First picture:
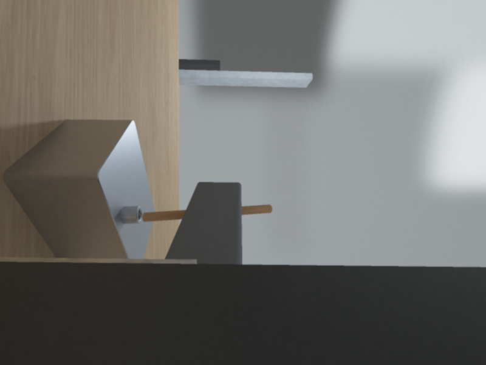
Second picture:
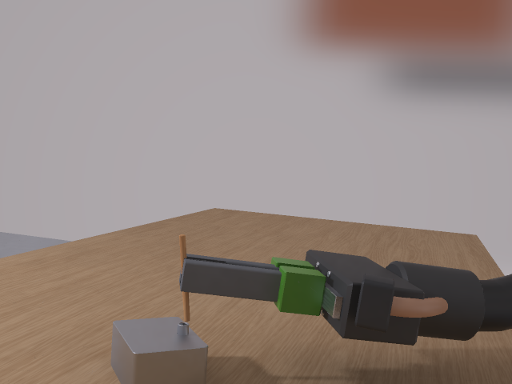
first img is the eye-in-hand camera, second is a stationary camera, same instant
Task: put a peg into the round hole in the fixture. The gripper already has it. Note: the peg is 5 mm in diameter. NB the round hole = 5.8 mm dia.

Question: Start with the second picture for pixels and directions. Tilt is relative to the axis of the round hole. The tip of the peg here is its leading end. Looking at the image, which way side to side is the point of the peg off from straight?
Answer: Right
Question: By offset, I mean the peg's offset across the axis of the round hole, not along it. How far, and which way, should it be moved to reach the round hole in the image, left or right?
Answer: 2.9 mm left
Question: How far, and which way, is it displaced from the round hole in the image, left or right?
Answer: 2.9 mm right
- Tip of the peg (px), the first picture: (142, 217)
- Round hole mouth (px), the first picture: (140, 214)
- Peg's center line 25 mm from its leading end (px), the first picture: (191, 214)
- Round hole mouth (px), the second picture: (183, 323)
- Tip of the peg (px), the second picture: (187, 321)
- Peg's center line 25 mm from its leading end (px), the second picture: (185, 290)
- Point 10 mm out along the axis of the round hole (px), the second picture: (184, 311)
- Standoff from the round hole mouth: 0.0023 m
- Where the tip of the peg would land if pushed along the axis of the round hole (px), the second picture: (186, 323)
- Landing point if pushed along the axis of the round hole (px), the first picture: (138, 217)
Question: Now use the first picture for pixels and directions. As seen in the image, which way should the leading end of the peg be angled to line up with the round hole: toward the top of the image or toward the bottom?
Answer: top
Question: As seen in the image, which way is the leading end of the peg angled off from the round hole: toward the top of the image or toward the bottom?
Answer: bottom
